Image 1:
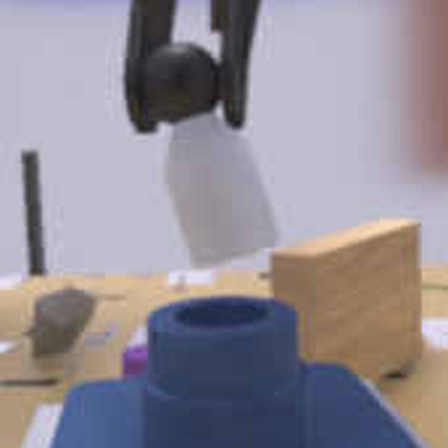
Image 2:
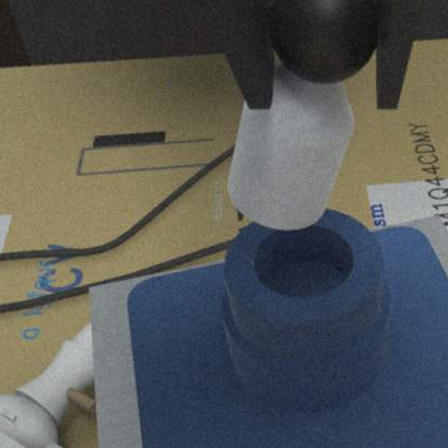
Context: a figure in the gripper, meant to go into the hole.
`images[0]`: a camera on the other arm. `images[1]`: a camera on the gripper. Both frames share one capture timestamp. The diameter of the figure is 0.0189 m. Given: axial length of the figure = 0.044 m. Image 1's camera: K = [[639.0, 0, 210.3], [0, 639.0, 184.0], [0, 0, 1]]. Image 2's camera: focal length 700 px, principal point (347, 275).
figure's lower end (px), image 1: (237, 253)
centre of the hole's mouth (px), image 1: (221, 313)
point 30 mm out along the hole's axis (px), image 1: (215, 171)
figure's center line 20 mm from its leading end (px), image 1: (206, 158)
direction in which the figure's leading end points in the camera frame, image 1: [0.31, 0.95, 0.02]
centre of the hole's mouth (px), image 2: (303, 259)
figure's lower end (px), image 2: (277, 195)
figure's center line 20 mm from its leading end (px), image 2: (301, 109)
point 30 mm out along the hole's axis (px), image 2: (295, 137)
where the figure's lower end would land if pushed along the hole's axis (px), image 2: (282, 245)
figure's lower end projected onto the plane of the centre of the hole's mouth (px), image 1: (240, 319)
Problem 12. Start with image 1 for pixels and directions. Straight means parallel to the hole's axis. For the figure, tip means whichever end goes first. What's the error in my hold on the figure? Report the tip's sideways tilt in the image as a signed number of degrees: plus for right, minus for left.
16°
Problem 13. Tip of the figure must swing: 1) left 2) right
1
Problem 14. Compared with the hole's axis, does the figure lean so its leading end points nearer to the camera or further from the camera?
nearer
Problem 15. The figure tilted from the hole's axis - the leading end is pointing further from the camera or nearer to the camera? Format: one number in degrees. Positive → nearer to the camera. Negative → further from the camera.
3
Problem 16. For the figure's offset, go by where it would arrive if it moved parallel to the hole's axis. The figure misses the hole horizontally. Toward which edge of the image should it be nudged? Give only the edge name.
left
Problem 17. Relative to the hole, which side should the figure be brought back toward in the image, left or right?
Left
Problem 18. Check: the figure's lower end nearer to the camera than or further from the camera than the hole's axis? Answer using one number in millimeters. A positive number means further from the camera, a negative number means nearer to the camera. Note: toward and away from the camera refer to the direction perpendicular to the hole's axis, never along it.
-4.7
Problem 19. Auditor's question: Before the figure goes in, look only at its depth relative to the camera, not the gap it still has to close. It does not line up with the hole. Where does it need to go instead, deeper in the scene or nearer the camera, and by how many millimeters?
Deeper in the scene, 4.7 mm
